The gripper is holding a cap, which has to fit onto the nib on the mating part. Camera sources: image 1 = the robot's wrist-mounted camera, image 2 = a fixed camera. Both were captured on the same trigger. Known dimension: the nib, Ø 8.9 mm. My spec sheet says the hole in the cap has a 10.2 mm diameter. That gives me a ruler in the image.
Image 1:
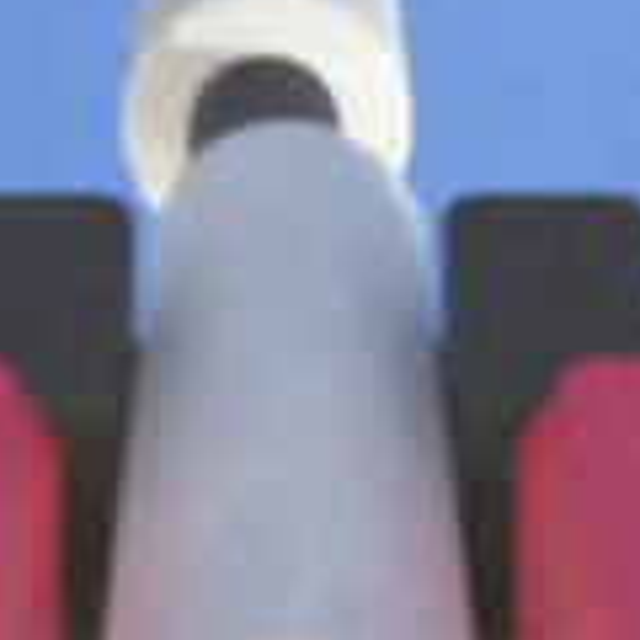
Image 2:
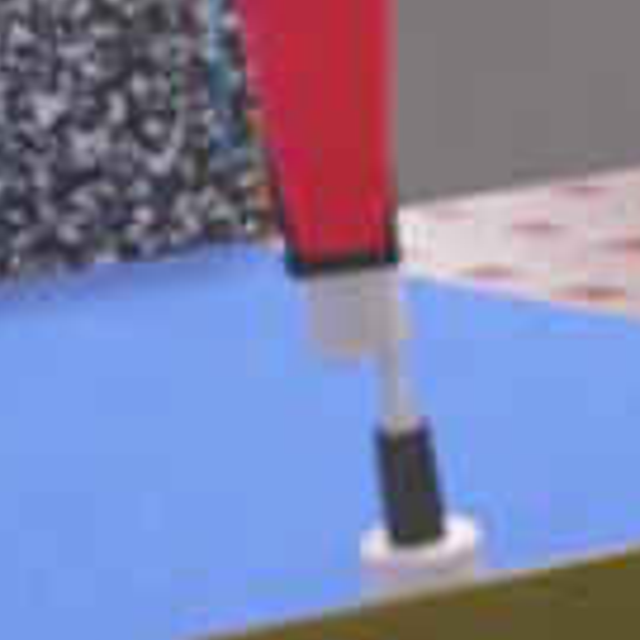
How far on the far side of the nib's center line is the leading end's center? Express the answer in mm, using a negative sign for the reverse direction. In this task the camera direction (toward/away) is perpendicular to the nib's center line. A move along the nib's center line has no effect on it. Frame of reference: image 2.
1.1
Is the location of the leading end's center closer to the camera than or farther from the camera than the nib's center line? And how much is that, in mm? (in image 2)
1.1 mm farther
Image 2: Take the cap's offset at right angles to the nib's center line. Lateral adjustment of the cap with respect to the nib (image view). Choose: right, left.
Right
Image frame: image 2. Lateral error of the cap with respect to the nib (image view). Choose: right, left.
Left
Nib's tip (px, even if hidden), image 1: (261,315)
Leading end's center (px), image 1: (288,253)
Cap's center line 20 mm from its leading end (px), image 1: (288,414)
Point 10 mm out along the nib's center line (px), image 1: (260,401)
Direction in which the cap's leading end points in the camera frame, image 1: [0.00, -0.10, 0.99]
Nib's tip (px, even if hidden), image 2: (389,349)
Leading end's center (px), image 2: (363,348)
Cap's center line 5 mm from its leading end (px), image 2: (356,313)
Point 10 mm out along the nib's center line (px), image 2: (377,278)
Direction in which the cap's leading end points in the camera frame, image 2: [0.20, 0.92, 0.34]
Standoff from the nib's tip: 0.4 mm
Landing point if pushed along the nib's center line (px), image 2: (363,351)
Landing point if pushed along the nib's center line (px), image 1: (288,250)
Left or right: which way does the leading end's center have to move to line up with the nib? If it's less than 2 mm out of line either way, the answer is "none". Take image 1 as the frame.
none
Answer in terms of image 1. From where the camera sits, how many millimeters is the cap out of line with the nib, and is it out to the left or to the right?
1.2 mm, to the right
